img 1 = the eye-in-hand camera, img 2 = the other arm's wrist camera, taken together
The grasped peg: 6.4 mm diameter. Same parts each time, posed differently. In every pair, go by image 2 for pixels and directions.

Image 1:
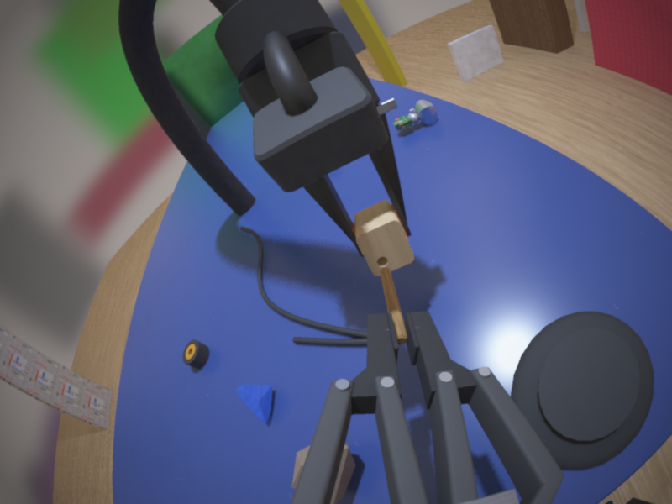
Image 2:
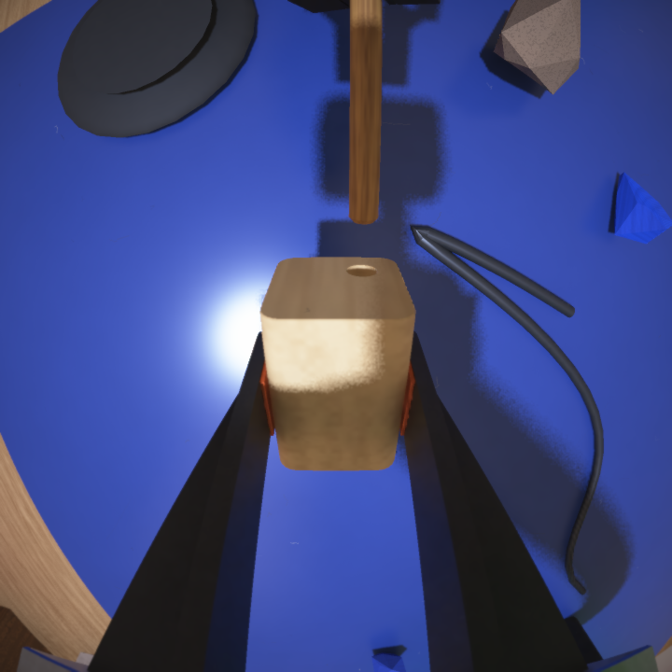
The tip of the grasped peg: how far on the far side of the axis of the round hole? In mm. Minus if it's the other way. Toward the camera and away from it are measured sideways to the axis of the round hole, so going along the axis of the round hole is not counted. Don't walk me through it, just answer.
0.0
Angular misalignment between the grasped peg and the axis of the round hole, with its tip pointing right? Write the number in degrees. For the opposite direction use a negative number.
0.0
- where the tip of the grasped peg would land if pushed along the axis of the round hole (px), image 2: (361, 270)

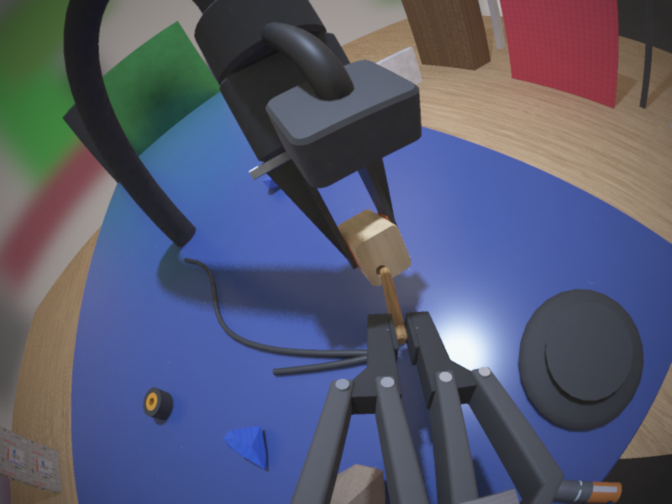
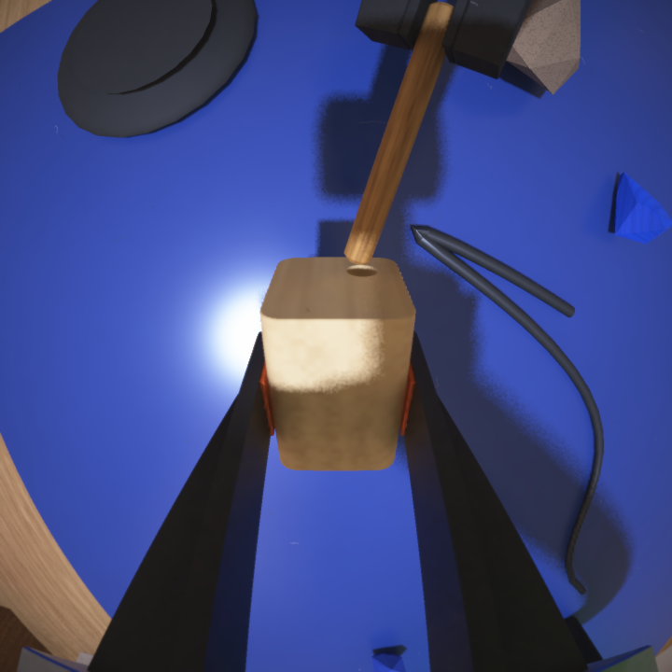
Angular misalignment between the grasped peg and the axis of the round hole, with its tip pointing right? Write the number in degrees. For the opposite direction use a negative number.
-16.7
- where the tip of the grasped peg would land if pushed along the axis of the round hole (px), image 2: (355, 270)
